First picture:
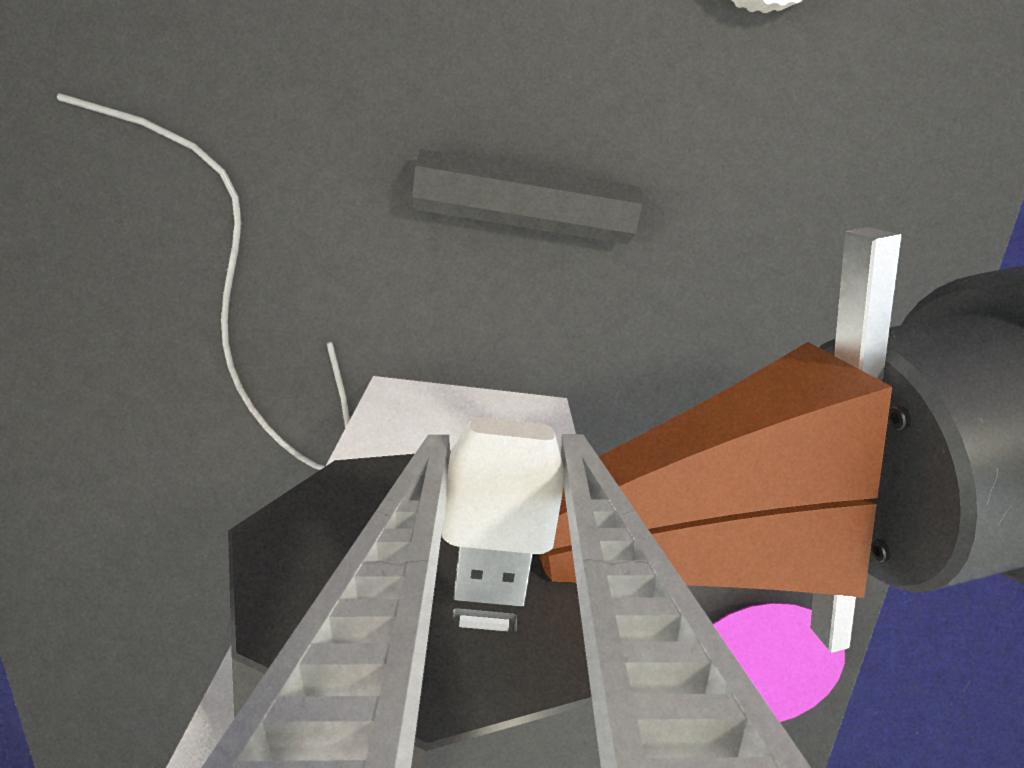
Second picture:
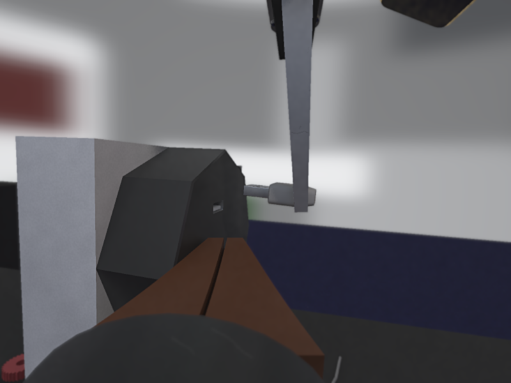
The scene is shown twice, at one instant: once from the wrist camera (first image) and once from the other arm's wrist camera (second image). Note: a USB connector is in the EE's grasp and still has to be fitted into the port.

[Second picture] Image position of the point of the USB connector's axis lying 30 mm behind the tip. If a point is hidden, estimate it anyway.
(311, 196)
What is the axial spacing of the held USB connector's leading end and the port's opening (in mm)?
13.7 mm
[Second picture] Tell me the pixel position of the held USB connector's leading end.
(247, 189)
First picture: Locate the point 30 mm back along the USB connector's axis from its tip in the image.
(511, 437)
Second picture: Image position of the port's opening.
(218, 206)
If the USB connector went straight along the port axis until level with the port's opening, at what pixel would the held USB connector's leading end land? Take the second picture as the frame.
(219, 187)
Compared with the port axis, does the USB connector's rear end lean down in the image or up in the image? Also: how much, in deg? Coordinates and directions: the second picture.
Down, 2°
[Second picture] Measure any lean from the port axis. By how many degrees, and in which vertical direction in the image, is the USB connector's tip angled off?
2° up
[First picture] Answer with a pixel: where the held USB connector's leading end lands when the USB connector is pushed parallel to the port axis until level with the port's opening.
(480, 656)
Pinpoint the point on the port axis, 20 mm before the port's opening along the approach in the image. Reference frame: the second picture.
(258, 210)
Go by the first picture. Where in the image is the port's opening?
(485, 620)
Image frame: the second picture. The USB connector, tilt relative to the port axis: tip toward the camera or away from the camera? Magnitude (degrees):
0°
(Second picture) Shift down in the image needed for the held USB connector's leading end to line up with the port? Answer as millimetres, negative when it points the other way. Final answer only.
+9.3
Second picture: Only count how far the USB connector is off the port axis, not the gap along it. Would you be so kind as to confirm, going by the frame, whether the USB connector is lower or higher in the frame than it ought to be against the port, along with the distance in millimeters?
Higher, 9.3 mm
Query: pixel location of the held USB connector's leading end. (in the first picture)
(488, 595)
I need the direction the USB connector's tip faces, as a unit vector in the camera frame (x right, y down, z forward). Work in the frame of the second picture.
[-0.96, -0.11, 0.25]
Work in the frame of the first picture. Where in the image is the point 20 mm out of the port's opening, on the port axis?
(497, 533)
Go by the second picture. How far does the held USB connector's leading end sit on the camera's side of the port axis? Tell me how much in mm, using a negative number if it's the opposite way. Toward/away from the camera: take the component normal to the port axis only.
+0.6
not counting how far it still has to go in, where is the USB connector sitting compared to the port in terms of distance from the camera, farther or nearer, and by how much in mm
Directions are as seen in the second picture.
nearer, 0.6 mm
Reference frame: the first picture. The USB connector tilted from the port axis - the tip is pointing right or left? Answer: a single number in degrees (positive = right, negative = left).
0
